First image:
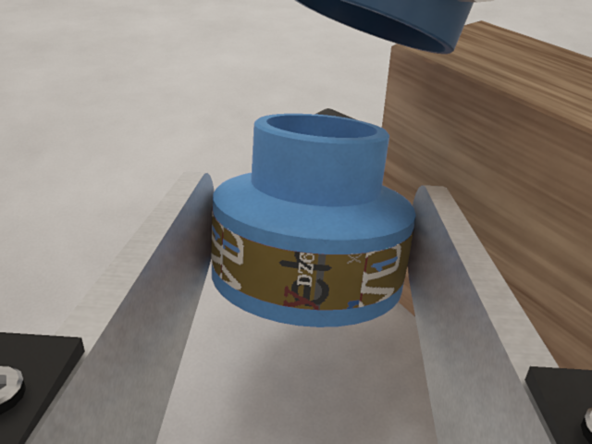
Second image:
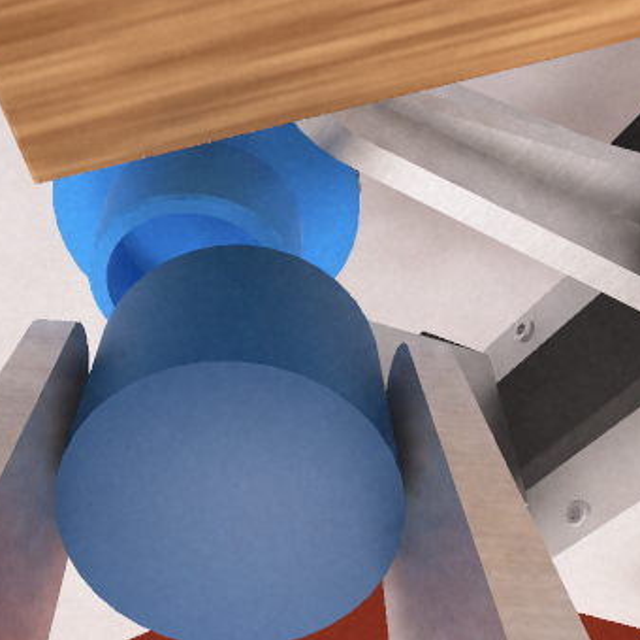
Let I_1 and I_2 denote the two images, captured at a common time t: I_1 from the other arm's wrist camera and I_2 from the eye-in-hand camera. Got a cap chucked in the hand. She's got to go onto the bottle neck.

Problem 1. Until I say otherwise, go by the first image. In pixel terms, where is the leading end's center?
[368, 23]

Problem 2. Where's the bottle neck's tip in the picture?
[322, 125]

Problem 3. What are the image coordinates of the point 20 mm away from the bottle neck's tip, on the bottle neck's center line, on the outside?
[331, 26]

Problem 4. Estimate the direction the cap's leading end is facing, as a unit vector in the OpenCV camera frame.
[-0.33, 0.91, 0.26]

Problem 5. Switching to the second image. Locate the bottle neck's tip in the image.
[192, 286]

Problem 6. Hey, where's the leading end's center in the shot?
[237, 377]

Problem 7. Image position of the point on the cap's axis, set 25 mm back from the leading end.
[229, 496]

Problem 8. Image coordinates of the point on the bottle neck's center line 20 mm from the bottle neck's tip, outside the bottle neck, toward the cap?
[175, 387]

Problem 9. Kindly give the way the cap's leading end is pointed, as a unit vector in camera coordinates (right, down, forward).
[0.07, -0.52, 0.85]

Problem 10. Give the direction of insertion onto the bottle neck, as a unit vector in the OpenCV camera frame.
[0.10, -0.72, 0.68]

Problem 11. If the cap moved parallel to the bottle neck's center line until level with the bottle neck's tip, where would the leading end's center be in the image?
[249, 269]

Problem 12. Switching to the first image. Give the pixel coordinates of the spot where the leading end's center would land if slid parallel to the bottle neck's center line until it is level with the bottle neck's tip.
[354, 132]

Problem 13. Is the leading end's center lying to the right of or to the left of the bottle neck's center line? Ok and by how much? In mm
right, 7.0 mm

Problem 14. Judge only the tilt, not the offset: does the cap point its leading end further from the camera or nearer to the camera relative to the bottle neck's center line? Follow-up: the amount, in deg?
nearer, 6 degrees

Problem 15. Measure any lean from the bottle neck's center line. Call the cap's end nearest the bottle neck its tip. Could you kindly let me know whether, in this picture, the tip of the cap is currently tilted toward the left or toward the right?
The tip is tilted toward the left.

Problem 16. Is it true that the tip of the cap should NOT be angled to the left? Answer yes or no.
yes

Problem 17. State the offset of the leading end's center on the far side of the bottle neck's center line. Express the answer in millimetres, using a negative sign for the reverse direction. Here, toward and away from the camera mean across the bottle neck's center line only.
-4.8

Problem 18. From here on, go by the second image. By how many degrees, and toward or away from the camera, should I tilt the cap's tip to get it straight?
15 degrees, toward the camera.

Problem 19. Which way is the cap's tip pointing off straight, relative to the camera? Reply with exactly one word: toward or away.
away
